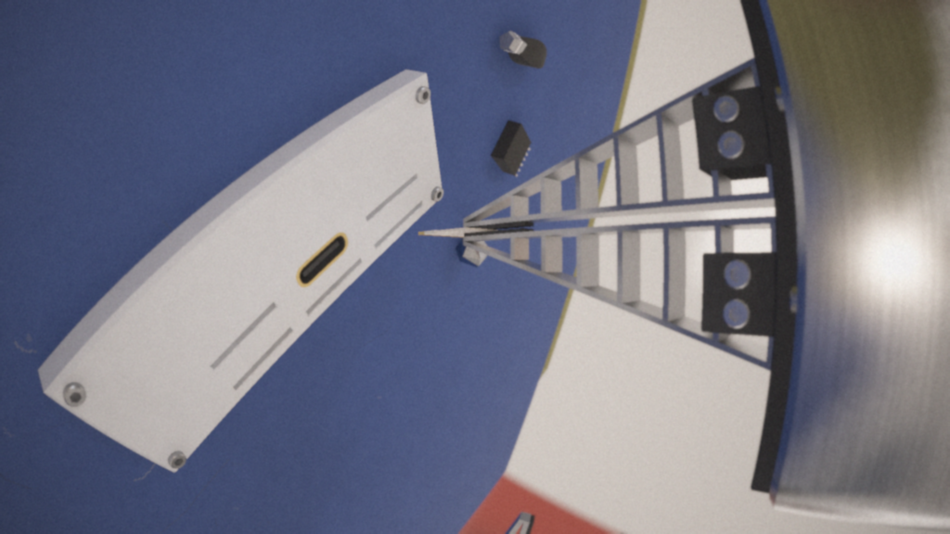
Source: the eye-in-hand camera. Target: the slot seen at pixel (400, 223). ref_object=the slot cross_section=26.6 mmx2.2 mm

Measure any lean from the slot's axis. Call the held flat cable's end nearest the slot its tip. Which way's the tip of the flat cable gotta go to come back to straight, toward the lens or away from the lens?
Toward
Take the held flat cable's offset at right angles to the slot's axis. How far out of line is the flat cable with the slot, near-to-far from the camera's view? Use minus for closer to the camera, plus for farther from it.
+18.3 mm
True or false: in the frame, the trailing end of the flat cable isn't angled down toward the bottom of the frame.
True
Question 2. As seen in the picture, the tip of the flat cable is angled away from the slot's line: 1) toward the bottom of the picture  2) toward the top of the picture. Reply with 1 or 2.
1
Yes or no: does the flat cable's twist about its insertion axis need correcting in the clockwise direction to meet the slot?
No
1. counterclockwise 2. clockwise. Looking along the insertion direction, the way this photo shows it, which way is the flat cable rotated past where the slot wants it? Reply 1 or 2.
2
